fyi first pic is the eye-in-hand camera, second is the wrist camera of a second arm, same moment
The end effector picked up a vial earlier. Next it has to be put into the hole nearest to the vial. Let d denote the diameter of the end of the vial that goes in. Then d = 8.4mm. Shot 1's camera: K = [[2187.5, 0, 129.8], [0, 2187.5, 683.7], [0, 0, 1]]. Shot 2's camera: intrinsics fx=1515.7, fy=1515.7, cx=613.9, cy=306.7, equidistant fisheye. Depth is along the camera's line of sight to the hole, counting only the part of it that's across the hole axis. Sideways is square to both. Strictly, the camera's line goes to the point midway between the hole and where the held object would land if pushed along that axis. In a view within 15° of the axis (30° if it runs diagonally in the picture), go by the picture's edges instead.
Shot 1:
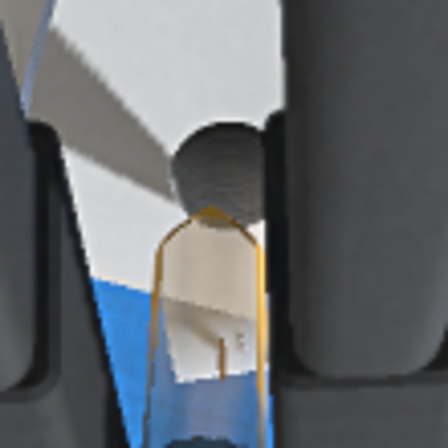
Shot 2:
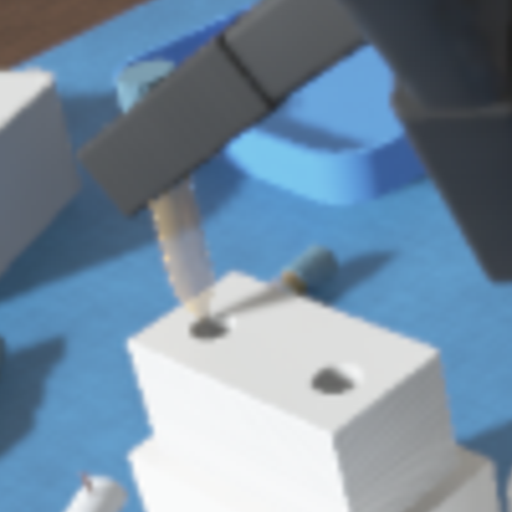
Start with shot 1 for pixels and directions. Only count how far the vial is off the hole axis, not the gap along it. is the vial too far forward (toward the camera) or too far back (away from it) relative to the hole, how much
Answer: too far back, 3.1 mm
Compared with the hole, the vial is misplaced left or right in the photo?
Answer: Left
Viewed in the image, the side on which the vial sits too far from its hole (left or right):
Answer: Left
